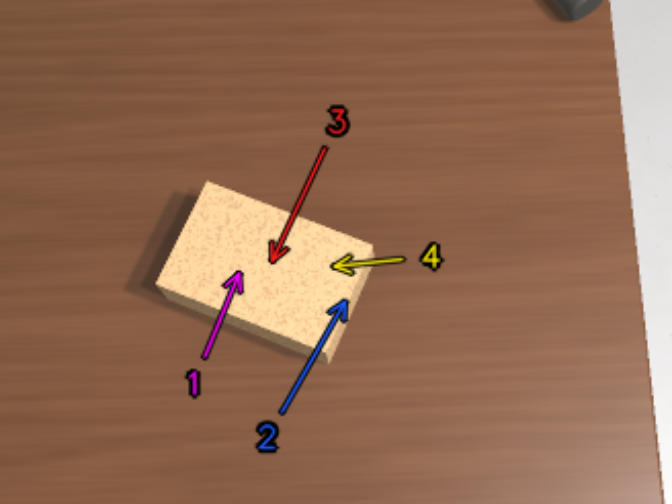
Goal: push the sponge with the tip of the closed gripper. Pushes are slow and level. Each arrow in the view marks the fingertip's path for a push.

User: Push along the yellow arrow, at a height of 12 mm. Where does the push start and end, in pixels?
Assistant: From [402, 259] to [334, 266]

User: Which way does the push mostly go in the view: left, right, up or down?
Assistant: left

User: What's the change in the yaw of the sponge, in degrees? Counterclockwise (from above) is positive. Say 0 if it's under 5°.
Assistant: 0
